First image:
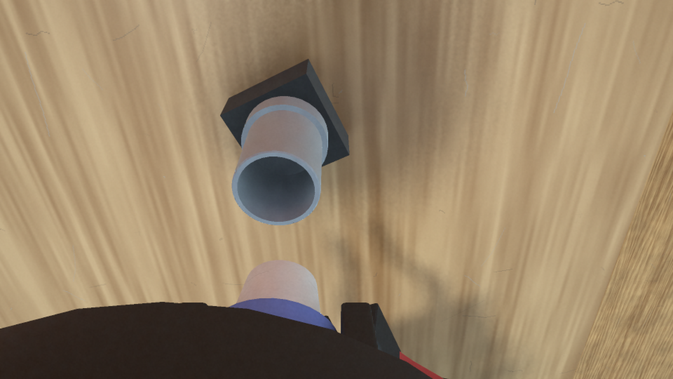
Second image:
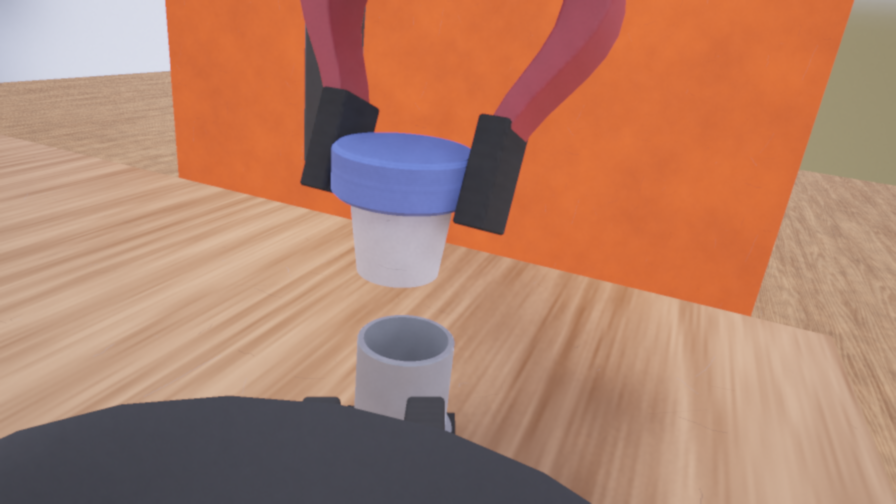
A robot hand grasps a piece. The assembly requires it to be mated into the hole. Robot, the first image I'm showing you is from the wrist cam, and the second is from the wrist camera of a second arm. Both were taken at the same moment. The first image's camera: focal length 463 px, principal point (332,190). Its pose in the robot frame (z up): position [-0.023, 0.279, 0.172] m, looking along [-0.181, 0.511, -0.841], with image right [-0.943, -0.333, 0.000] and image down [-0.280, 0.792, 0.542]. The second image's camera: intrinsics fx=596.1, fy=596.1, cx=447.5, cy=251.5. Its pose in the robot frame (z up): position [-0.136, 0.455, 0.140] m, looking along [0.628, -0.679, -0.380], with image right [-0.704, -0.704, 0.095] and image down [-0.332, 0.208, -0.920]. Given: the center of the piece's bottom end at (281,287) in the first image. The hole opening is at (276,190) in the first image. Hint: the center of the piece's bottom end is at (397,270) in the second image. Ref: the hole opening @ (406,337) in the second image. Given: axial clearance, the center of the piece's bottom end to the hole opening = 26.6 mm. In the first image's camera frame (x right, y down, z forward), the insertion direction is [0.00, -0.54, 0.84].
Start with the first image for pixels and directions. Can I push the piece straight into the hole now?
No. Move the piece 5.7 mm left and 13.0 mm closer to the camera. Then guide it straight in.
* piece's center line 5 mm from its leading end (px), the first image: (279,300)
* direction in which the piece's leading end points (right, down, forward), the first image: [0.01, -0.54, 0.84]
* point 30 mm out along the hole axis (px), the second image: (414,236)
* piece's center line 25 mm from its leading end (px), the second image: (404,167)
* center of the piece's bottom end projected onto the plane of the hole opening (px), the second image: (391,364)
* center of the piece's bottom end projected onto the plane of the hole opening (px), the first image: (289,227)
